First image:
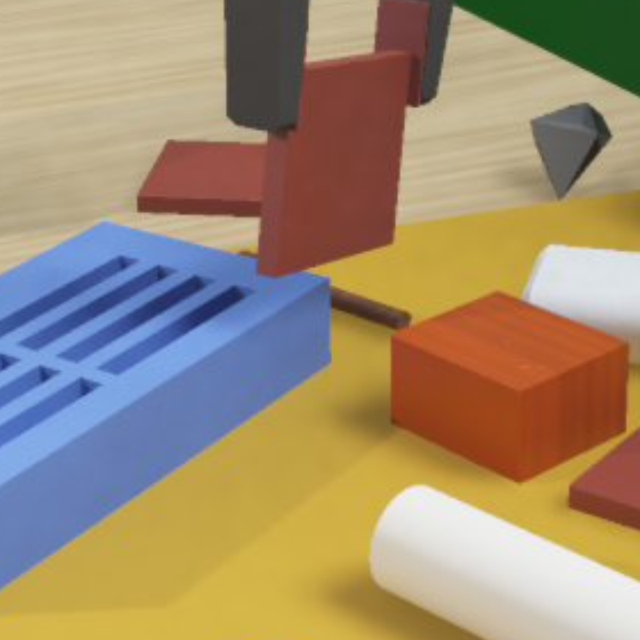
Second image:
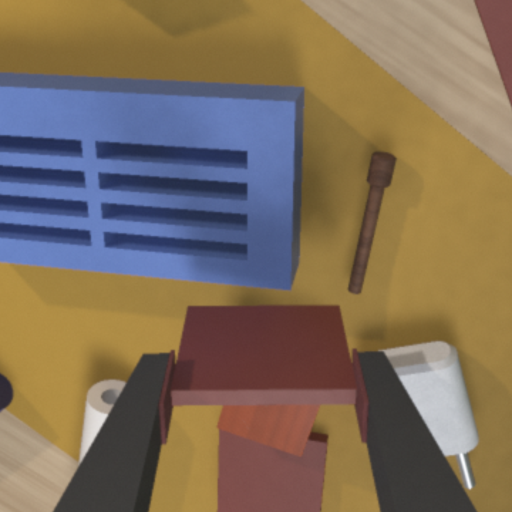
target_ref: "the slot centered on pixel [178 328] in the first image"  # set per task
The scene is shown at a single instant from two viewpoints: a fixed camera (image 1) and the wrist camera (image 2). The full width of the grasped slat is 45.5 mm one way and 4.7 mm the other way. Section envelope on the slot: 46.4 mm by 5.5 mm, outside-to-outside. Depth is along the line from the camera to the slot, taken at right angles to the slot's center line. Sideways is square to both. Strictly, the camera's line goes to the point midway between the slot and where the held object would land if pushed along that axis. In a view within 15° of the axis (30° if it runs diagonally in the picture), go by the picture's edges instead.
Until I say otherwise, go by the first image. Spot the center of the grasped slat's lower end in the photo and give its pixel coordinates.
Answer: x=327, y=258
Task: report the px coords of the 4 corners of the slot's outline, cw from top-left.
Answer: x=94, y=368, x=234, y=284, x=257, y=290, x=118, y=375
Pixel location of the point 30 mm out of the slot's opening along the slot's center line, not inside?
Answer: x=174, y=185
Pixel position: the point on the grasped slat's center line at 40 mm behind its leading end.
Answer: x=344, y=62
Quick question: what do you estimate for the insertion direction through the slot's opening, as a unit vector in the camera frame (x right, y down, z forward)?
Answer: [0.03, 0.95, 0.32]
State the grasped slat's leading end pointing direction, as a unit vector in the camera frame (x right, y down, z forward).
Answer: [-0.08, 0.98, 0.16]
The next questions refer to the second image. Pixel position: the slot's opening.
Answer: x=174, y=245
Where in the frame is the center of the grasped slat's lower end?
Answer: x=263, y=311
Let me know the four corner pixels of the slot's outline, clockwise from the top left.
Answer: x=103, y=231, x=247, y=244, x=247, y=260, x=104, y=247
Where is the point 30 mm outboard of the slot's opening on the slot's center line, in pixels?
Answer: x=139, y=293
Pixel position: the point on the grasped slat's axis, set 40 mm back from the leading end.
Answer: x=264, y=396
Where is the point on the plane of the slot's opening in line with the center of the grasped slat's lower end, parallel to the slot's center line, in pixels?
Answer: x=268, y=299
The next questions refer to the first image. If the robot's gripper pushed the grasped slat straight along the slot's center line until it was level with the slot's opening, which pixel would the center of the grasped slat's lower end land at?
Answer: x=327, y=293
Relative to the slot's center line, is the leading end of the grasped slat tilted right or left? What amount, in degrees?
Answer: left, 6°
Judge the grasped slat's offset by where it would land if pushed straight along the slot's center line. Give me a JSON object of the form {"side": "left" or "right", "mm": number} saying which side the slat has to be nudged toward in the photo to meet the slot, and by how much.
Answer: {"side": "left", "mm": 29.8}
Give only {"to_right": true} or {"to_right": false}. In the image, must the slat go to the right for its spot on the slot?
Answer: {"to_right": false}
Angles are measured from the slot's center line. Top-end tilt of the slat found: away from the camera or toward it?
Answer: The top end is tilted 9° away from the camera.
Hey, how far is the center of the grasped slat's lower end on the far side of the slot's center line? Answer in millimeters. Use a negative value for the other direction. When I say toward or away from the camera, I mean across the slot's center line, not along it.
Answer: 15.6
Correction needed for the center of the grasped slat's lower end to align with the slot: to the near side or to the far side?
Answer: near side
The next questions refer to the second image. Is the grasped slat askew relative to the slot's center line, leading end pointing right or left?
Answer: left
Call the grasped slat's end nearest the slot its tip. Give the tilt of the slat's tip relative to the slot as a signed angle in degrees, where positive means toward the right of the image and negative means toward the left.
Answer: -10°
